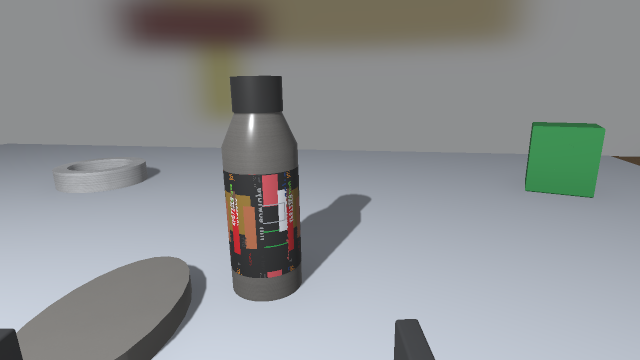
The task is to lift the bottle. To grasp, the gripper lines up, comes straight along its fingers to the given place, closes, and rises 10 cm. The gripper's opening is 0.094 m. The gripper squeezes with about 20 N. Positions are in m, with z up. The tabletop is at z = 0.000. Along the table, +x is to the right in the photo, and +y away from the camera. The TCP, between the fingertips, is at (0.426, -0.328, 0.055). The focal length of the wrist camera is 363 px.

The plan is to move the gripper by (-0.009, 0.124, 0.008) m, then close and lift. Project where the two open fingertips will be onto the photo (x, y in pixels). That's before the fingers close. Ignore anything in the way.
(174, 189) and (337, 185)

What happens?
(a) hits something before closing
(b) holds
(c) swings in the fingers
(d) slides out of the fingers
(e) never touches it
b

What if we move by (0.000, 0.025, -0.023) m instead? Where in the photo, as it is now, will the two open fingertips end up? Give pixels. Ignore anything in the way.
(96, 357) and (377, 351)

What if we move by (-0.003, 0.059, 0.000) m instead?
(128, 250) and (358, 245)
